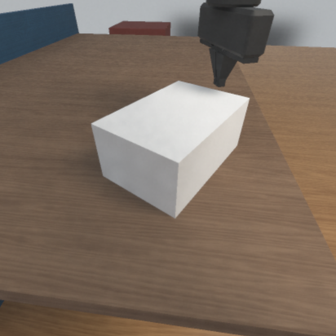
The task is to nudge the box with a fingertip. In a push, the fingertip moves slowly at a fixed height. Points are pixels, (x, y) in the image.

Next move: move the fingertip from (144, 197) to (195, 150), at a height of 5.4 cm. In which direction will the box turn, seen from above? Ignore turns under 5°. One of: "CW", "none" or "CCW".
CCW
